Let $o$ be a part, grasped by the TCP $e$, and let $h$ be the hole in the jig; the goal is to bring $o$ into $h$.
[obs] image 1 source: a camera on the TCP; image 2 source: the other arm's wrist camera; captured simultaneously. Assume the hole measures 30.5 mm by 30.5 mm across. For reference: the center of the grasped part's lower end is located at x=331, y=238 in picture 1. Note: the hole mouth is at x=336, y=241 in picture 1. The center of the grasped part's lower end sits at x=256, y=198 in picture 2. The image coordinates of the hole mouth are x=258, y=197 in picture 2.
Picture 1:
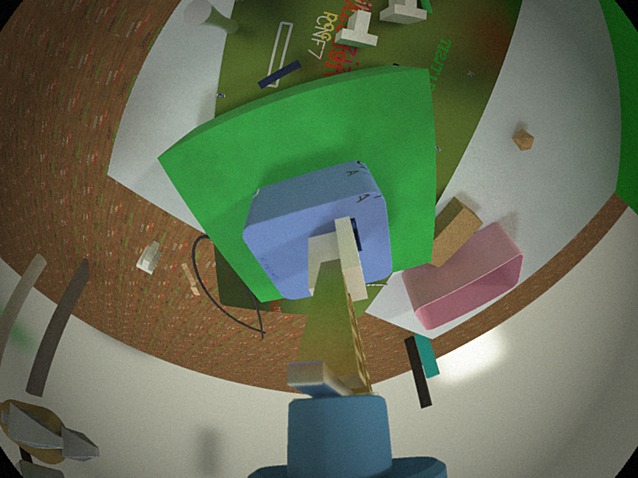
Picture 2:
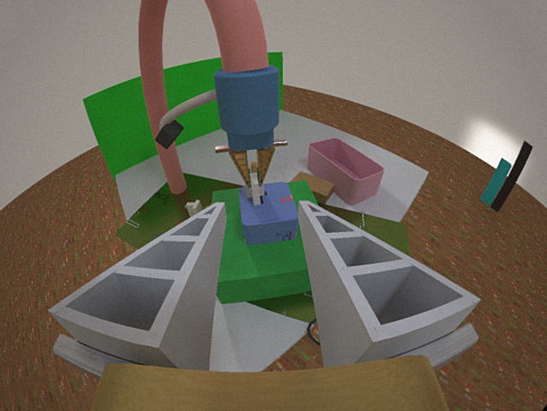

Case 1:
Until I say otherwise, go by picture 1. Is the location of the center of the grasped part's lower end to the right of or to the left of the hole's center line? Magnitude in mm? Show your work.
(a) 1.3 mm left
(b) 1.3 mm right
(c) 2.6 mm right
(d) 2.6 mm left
Leading end at x=331, y=238, hole at x=336, y=241
Gap along the axis ≈ 0.6 mm
Pushed straight in, it lands at x=331, y=238
Its miss has a component of 4.0 px left
Scale that way ≈ 1.52 px/mm
Offset = 4.0 / 1.52 = 2.6 mm
So: d
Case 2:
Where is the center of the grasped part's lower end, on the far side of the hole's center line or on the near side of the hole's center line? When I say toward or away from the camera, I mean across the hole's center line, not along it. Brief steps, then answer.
Picture 1: leading end at x=331, y=238, hole at x=336, y=241
Picture 2: leading end at x=256, y=198, hole at x=258, y=197
Let g be the gap along the axis, d the offset away from picture 1's camera, and s the offset to the right in picture 1
s ≈ -2.7 mm
In picture 1 it looks -2.2 mm out along the axis: 0.68 g + 0.73 d + 0.01 s = -2.2
In picture 2 it looks -3.6 mm across the axis (right is positive): 1.0 d + 0.04 s = -3.6
Solving: g = 0.6 mm, d = -3.5 mm
So: Near side
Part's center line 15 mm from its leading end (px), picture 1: x=333, y=255
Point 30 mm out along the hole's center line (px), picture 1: x=342, y=276
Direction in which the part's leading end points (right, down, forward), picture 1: [-0.04, -0.65, 0.76]
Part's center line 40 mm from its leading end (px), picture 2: x=253, y=178
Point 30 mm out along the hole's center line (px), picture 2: x=257, y=183
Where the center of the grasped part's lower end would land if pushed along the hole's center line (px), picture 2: x=256, y=198
